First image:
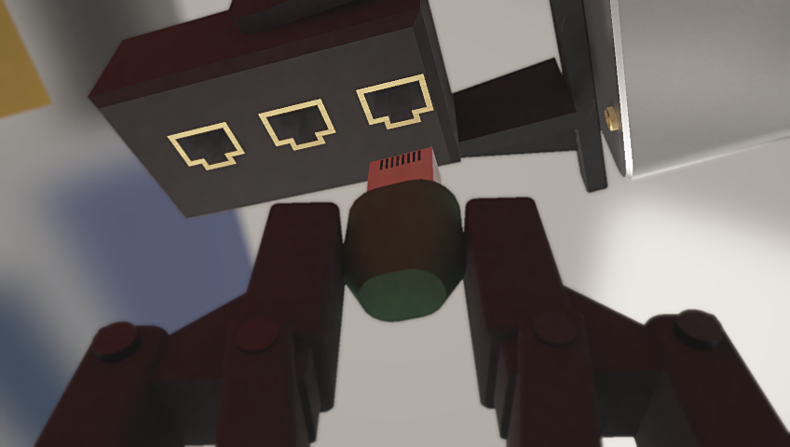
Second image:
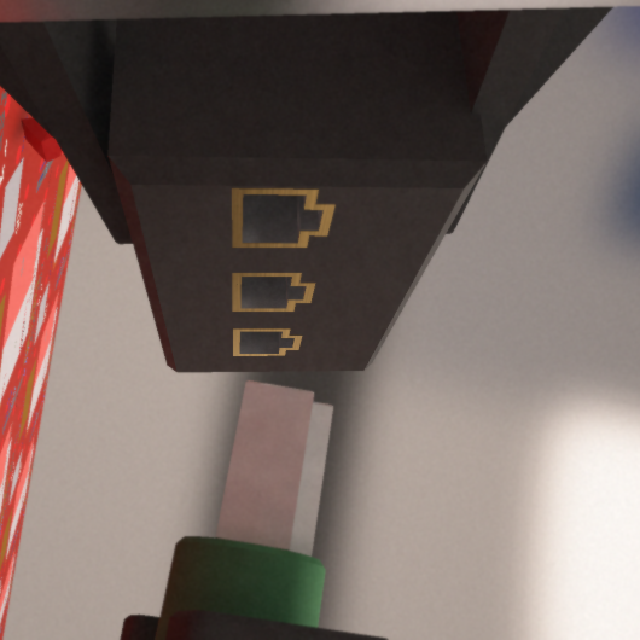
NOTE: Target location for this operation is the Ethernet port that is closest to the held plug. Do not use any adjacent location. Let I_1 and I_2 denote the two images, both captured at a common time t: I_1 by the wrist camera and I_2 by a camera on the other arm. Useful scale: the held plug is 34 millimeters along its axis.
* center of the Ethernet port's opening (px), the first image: [395, 100]
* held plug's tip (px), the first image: [405, 169]
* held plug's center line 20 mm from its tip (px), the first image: [403, 236]
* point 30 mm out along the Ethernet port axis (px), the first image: [395, 202]
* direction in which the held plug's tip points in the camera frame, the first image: [0.03, -0.59, 0.81]
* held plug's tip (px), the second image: [278, 402]
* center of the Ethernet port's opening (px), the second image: [272, 220]
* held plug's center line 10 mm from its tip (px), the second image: [261, 499]
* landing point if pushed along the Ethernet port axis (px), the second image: [273, 211]
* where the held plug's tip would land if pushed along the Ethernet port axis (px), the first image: [404, 98]

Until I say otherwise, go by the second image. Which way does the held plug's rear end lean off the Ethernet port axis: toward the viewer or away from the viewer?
toward

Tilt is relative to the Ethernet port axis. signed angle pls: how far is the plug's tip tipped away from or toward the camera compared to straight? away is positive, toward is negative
+2°

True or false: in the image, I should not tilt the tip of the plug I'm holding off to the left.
False

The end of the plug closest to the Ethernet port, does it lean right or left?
It leans right.

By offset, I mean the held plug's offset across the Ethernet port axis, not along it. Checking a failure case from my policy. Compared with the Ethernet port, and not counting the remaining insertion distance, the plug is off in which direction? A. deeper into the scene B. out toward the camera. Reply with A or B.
B

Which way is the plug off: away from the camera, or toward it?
toward

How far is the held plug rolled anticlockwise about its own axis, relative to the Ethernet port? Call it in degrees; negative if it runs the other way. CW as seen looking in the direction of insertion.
1

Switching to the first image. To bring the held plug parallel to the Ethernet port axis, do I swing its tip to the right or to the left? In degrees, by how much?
left, 1 deg

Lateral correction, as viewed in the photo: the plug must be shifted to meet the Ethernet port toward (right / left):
Left

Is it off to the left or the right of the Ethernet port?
right

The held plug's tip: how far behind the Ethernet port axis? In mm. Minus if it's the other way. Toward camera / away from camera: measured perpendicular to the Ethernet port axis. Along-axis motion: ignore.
-0.5
